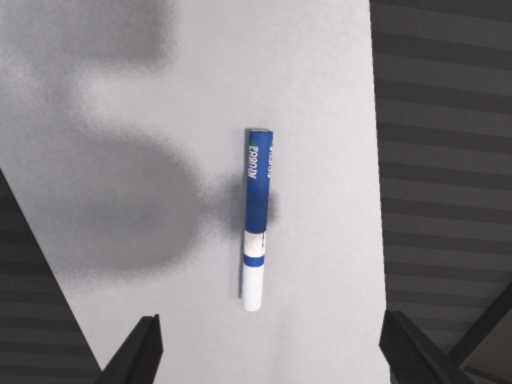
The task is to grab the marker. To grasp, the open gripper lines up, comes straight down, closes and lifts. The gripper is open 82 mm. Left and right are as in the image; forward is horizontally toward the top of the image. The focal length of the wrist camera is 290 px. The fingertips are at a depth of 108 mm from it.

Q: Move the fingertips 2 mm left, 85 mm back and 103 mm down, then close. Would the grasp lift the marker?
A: No.

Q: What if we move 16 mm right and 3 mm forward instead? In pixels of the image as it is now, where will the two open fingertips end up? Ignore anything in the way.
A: (203, 324) and (423, 319)
